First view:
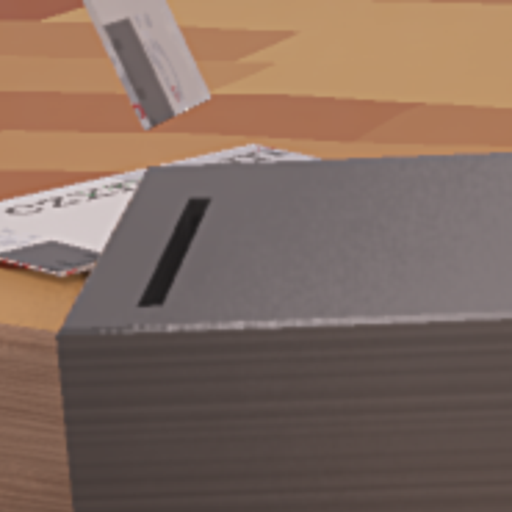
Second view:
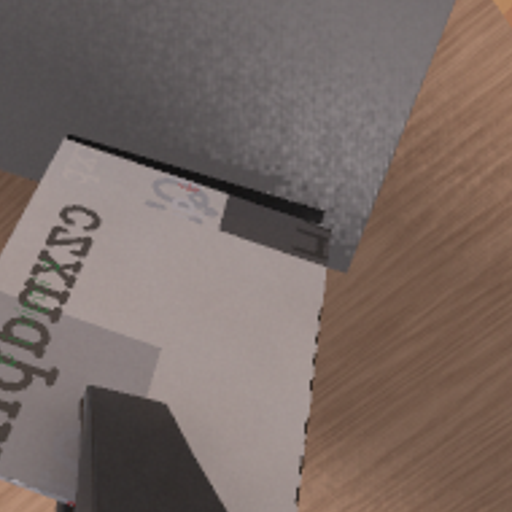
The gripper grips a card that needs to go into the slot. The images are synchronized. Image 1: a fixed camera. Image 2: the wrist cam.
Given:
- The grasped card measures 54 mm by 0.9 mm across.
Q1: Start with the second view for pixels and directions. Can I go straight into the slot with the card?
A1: No. Tilt the card's rear end 14 degrees right and 19 degrees toward the top of the picture, pivoting on its leading end. Move the card 1.6 mm right and 2.2 mm toward the bottom of the picture. Then slide it straight in.
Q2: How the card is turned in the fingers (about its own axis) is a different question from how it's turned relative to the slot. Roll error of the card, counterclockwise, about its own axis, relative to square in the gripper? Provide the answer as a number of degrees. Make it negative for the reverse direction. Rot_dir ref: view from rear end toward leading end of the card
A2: 0
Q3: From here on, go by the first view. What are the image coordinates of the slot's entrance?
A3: (176, 249)
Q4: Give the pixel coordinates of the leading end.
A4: (180, 114)
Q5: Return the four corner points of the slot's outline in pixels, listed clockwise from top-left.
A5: (189, 198), (212, 197), (162, 306), (136, 307)
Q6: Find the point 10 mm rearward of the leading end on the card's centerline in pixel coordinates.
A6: (145, 39)
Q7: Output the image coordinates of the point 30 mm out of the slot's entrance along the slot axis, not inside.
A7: (155, 10)
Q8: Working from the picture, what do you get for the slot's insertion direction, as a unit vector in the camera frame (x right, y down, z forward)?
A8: [0.04, 0.92, 0.38]
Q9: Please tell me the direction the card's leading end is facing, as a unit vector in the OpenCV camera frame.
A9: [0.41, 0.88, 0.21]
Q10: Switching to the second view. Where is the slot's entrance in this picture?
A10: (195, 179)
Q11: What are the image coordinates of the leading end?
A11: (196, 185)
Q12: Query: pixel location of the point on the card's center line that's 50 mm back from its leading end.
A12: (145, 343)
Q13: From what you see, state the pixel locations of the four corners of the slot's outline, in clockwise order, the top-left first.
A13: (68, 133), (325, 211), (320, 225), (63, 148)
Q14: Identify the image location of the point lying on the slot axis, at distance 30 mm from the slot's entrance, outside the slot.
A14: (212, 211)
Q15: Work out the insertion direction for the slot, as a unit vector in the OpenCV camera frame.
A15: [0.03, -0.32, 0.95]
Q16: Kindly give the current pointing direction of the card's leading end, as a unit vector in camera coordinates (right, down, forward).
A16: [0.26, -0.60, 0.76]
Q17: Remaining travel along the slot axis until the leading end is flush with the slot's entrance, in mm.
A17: 16.7 mm
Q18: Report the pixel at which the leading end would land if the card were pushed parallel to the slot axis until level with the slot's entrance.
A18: (188, 169)
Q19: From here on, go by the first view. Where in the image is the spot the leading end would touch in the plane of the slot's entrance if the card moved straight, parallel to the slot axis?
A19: (191, 244)
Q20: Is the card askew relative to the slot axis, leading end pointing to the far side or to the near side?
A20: Near side
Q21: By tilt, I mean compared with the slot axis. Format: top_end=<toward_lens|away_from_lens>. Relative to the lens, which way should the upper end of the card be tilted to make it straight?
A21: top_end=toward_lens
